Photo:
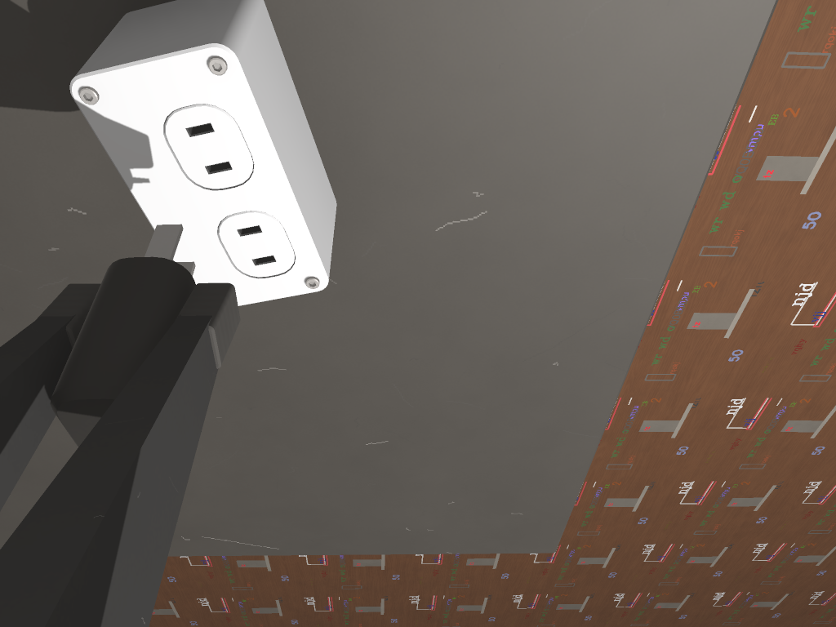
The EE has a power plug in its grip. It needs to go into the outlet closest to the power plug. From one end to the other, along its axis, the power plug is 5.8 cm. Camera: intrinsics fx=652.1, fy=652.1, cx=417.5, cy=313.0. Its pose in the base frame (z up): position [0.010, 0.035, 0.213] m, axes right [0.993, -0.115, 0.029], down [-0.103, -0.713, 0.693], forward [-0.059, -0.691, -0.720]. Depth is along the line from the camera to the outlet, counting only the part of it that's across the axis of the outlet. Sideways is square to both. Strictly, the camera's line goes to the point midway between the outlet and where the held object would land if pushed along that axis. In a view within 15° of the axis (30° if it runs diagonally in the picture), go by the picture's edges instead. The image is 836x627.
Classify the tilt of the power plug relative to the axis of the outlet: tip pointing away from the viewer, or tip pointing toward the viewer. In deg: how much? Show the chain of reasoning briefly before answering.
If it were straight, the power plug would be seen about 41° from end-on
It's seen about 43° from end-on
Its tail end leans 43 - 41 = 2° away from the viewer, so its tip points toward the viewer
Answer: toward, 2°
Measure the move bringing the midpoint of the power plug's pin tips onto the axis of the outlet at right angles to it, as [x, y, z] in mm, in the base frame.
[4.0, 7.4, 0.0]
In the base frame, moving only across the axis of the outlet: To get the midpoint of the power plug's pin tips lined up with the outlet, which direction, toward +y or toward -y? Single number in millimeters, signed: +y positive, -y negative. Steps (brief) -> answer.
Move to the right ≈ -1.1 mm, along [0.81, -0.59, 0.00]
Move away from the viewer ≈ -8.3 mm, along [-0.59, -0.81, 0.00]
y: -1.1 × -0.59 + -8.3 × -0.81 = 7.4 mm
Answer: +7.4
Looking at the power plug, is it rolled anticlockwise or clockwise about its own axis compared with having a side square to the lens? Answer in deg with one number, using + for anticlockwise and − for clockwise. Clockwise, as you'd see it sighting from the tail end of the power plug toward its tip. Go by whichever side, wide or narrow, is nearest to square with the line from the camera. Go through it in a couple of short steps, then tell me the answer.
Across its tip, its midline runs from [165, 245] to [189, 244]
Square to the camera, that would run from [164, 241] to [189, 249]
So it's rolled about 28° anticlockwise
Answer: +28
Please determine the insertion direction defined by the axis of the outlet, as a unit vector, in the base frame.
[0.00, 0.00, -1.00]
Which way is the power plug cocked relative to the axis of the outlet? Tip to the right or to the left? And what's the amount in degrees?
left, 1°
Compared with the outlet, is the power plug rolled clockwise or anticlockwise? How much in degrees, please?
clockwise, 12°
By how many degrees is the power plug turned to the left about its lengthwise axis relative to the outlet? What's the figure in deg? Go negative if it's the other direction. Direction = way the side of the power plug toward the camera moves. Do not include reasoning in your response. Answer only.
-12
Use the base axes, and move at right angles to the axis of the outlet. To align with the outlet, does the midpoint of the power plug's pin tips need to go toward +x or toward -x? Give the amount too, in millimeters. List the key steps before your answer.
Move to the right ≈ -1.1 mm, along [0.81, -0.59, 0.00]
Move away from the viewer ≈ -8.3 mm, along [-0.59, -0.81, 0.00]
x: -1.1 × 0.81 + -8.3 × -0.59 = 4.0 mm
Answer: +x, 4.0 mm
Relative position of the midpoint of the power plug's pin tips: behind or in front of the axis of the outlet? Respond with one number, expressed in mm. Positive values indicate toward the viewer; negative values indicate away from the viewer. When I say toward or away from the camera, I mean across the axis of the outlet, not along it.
-8.3
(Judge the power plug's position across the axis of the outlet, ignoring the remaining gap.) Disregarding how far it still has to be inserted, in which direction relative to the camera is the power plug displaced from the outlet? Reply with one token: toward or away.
away
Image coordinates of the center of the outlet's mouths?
[209, 149]
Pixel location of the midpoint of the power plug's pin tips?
[177, 245]
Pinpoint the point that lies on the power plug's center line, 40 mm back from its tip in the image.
[136, 363]
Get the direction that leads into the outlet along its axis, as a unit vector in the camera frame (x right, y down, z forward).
[-0.03, -0.69, 0.72]
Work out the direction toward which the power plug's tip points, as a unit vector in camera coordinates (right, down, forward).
[-0.04, -0.72, 0.69]
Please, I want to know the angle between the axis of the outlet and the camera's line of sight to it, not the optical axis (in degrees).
33°
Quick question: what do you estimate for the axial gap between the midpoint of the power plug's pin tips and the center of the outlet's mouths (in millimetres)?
35.2 mm
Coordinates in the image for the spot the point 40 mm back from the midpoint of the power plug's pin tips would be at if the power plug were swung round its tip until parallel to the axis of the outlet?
[133, 358]
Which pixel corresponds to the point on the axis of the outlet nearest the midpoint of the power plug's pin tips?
[181, 220]
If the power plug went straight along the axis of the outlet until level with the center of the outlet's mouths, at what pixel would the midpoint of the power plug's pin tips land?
[204, 172]
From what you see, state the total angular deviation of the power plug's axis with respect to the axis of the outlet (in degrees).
2°
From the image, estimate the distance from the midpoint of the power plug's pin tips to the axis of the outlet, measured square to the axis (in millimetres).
8.4 mm
